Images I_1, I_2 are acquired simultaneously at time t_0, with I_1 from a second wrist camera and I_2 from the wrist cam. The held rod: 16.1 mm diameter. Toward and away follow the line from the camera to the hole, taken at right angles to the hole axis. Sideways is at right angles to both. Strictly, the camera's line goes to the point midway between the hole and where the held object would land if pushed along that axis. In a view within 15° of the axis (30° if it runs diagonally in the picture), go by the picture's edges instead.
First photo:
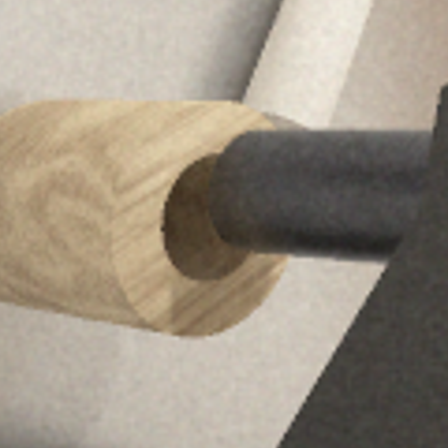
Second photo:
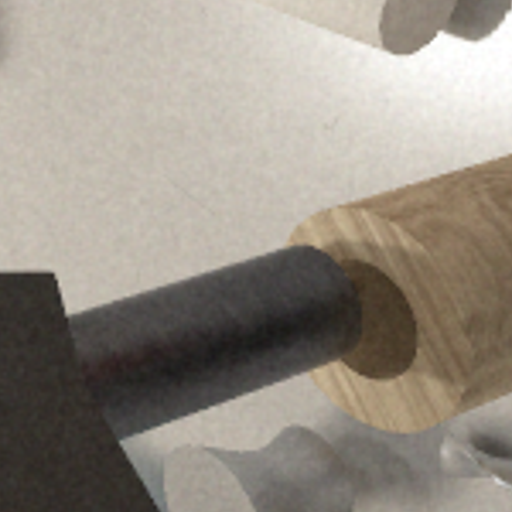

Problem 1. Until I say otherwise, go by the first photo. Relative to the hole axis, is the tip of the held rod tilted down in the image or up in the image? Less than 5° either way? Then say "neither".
neither

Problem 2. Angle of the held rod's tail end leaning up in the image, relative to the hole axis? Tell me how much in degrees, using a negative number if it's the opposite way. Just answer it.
1

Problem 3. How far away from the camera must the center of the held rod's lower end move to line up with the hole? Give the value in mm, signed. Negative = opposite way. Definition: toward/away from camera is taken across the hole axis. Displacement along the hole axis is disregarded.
-2.6

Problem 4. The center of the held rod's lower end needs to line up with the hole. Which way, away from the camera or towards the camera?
towards
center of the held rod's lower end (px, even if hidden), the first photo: (250, 189)
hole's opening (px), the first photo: (214, 216)
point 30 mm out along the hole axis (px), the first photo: (387, 233)
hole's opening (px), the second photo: (363, 319)
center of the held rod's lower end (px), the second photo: (321, 299)
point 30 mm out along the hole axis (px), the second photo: (178, 385)
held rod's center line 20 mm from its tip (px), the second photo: (199, 341)
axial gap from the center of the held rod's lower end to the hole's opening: 3.1 mm
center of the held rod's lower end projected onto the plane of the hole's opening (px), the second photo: (338, 293)
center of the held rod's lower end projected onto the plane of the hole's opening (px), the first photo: (234, 188)
